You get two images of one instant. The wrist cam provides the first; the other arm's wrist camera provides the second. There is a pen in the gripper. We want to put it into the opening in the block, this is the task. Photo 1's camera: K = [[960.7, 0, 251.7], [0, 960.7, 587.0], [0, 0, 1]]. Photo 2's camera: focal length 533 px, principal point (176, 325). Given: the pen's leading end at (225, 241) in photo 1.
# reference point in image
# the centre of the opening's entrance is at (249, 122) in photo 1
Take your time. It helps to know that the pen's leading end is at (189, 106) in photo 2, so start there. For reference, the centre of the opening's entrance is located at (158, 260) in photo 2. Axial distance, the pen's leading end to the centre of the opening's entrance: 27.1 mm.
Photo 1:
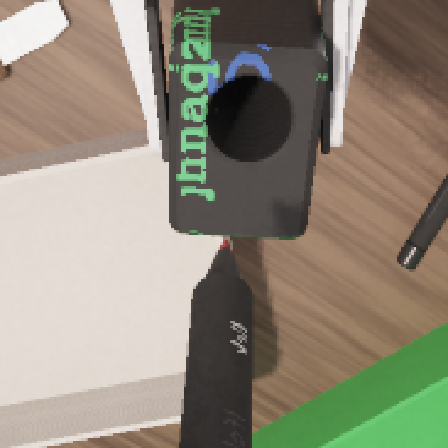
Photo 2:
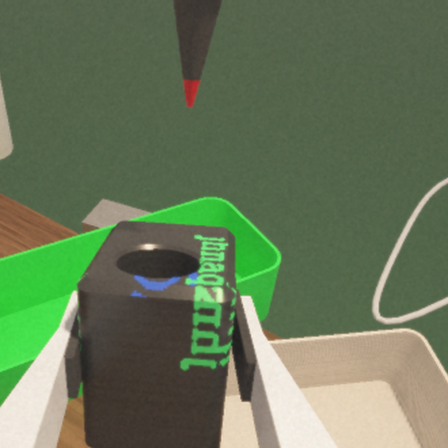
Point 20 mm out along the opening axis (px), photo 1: (250, 178)
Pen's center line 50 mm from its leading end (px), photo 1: (216, 428)
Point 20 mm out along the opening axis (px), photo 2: (161, 153)
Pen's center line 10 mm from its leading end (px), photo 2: (194, 44)
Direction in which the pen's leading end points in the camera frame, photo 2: [-0.06, 0.86, 0.51]
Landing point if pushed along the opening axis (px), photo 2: (182, 247)
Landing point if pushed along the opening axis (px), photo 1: (225, 162)
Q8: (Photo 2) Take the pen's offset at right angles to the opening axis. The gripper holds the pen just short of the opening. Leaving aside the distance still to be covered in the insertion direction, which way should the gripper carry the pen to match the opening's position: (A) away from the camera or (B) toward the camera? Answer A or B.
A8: B
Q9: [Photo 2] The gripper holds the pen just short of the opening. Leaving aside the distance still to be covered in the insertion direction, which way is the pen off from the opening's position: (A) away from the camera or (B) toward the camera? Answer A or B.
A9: A
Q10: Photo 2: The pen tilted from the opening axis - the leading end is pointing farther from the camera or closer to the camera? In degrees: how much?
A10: Farther, 2°
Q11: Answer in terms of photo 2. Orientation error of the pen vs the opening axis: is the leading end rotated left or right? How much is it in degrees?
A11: Left, 1°
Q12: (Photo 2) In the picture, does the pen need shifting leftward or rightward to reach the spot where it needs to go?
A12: It needs shifting leftward.
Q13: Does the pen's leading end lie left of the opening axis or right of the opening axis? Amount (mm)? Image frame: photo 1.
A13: Left, 4.6 mm
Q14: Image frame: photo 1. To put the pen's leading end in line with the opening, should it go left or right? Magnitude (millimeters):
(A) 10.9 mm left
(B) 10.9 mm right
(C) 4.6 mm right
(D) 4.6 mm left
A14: C
